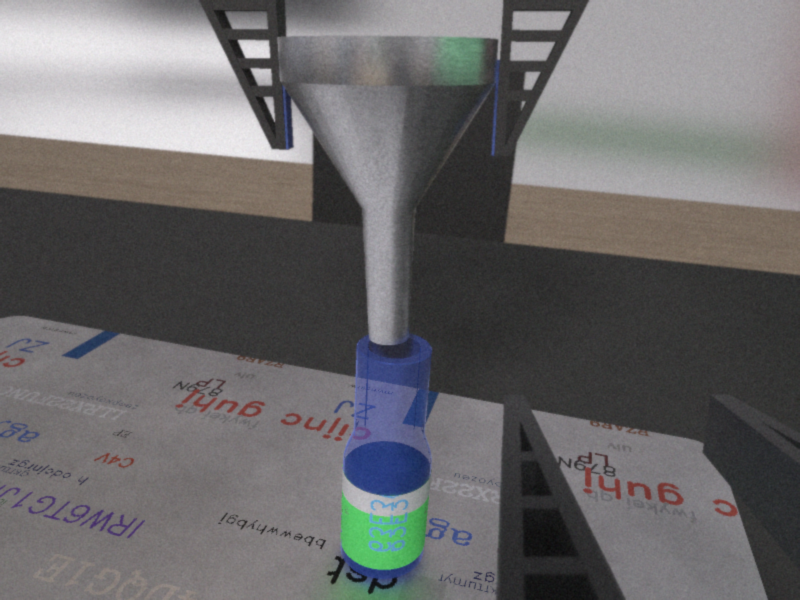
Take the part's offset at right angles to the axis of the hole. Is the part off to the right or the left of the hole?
It's off to the left.
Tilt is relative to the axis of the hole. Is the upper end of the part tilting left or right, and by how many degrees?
Left, 3 degrees
